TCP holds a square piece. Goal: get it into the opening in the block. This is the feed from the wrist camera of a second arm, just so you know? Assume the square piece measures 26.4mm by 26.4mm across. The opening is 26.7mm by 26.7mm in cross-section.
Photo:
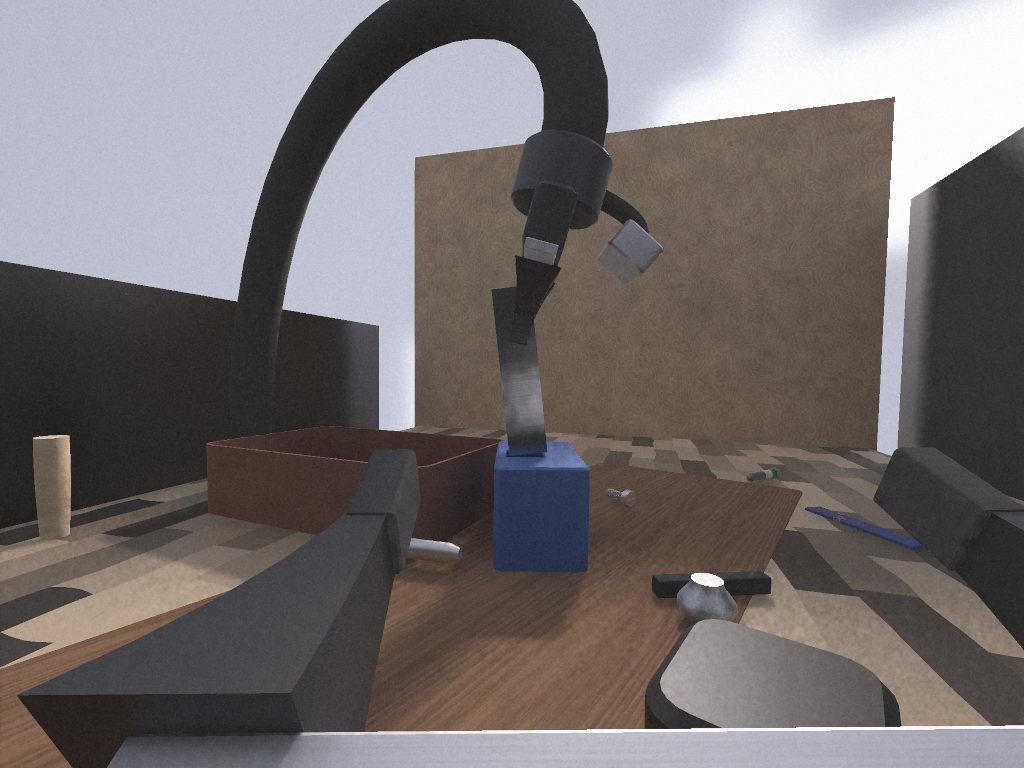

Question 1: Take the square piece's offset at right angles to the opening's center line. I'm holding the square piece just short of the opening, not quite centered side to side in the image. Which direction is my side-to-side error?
Rightward.
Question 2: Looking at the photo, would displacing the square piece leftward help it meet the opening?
Yes
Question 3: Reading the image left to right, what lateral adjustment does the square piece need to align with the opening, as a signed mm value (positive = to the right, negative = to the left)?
-2.2 mm
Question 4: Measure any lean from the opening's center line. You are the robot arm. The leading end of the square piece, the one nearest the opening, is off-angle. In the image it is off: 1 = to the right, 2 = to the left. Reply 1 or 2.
1
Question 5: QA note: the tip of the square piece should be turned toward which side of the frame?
Left
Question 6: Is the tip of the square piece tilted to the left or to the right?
The tip is tilted to the right.
